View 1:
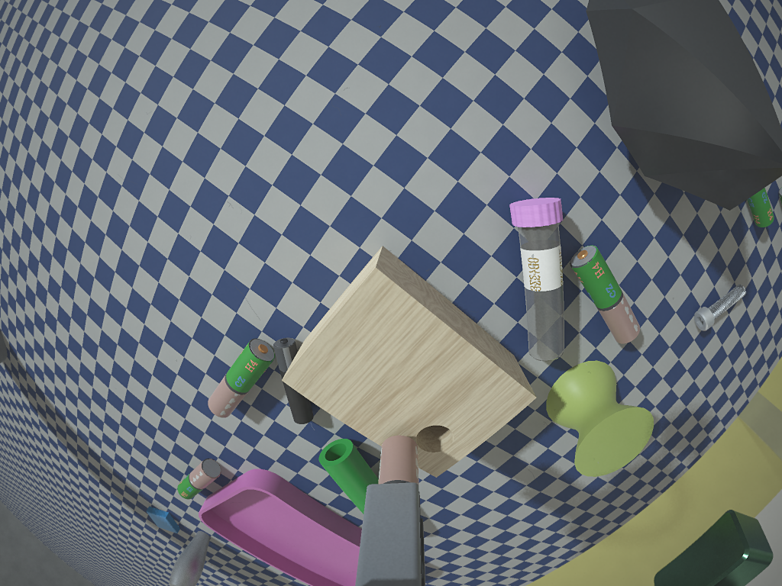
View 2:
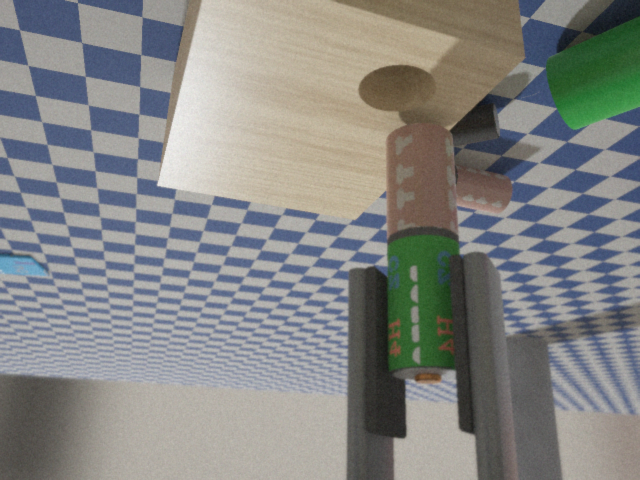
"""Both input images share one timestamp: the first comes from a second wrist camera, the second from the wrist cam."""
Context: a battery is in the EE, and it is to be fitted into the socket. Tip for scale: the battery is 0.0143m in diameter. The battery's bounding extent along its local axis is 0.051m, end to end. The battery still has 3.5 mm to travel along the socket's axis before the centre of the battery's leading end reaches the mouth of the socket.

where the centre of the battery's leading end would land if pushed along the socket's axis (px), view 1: (399, 441)
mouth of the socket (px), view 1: (434, 439)
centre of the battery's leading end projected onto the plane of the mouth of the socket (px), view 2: (418, 125)
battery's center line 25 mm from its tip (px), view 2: (423, 248)
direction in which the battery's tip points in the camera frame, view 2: [0.02, -0.93, 0.37]
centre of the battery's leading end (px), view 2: (418, 139)

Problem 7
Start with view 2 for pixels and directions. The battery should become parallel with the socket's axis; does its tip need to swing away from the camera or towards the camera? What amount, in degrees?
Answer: 0°

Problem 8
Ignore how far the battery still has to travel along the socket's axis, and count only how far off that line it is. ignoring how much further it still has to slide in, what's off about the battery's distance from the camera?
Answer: it's too far

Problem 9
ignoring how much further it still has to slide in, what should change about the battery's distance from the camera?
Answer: make it closer
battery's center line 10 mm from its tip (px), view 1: (399, 465)
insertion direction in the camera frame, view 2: [0.02, -0.93, 0.37]
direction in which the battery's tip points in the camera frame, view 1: [0.03, -0.32, 0.95]

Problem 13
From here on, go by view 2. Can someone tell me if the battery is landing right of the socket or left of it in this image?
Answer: It's landing right of it.

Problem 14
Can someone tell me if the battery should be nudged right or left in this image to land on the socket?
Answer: It should be nudged left.
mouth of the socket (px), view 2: (396, 89)
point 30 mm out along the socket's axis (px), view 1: (440, 497)
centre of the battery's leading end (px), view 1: (399, 447)
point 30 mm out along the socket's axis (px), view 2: (400, 229)
